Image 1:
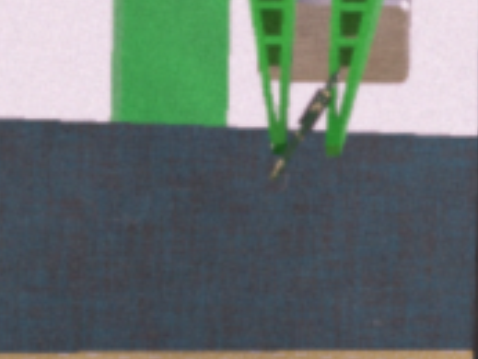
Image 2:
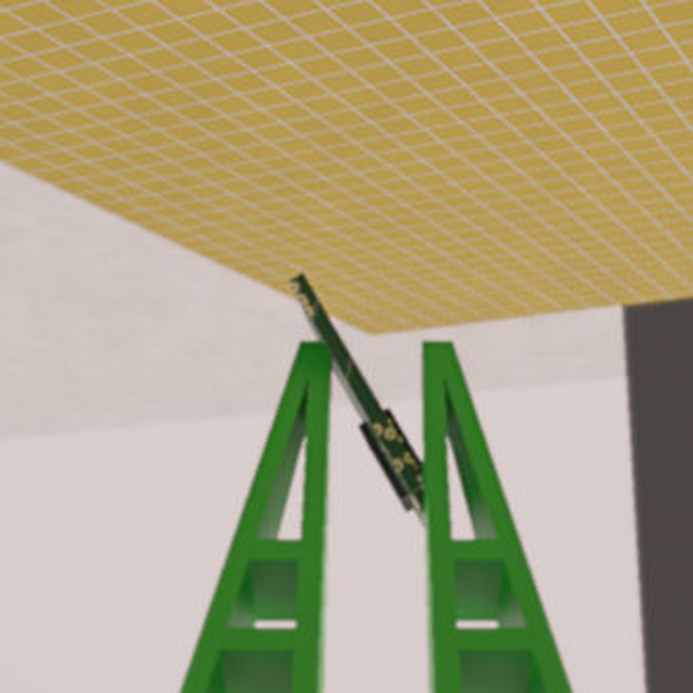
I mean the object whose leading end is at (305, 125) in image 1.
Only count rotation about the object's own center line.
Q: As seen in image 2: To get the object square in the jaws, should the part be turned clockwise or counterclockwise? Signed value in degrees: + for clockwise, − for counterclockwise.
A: 30.1

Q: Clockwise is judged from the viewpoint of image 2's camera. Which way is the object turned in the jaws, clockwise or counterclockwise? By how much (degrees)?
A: 30.1 deg counterclockwise
